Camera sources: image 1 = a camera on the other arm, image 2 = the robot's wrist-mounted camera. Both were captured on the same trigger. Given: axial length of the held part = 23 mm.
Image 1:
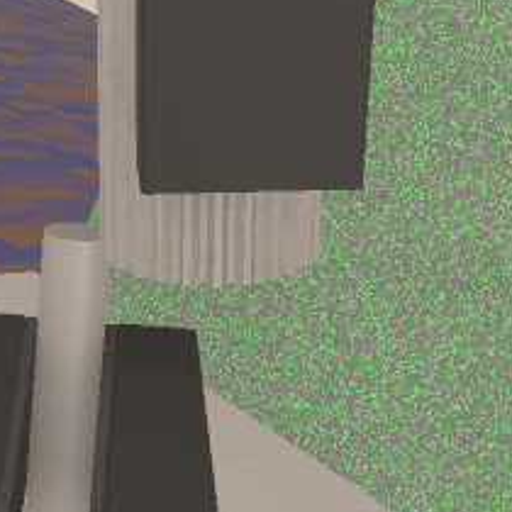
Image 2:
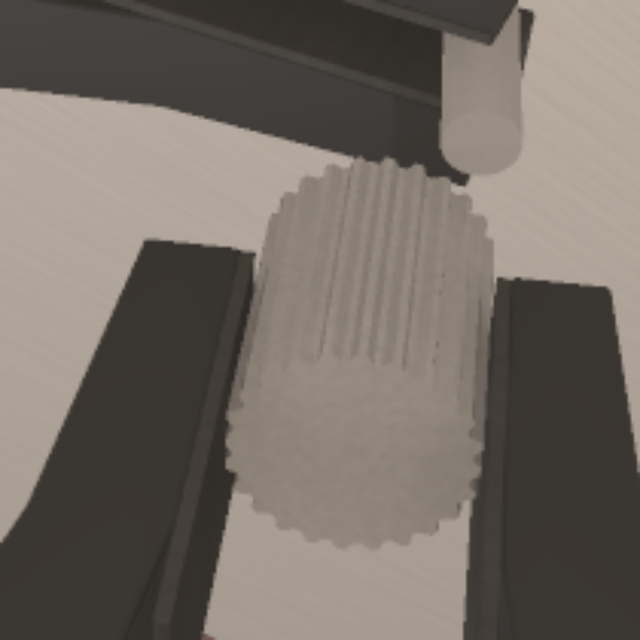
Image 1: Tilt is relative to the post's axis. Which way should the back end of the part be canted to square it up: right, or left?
It should be canted right.
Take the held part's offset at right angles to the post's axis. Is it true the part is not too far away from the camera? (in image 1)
Yes
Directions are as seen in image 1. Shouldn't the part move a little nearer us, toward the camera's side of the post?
No
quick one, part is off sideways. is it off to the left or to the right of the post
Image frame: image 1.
to the right
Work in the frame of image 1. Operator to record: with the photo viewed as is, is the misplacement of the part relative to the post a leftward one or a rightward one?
Rightward
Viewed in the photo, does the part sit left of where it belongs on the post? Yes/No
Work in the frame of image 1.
No
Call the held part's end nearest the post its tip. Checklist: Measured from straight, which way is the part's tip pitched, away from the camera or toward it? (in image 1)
The tip is pitched 3° away from the camera.
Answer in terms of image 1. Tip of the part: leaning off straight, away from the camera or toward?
Away
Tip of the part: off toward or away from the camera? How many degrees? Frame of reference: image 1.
Away, 3°
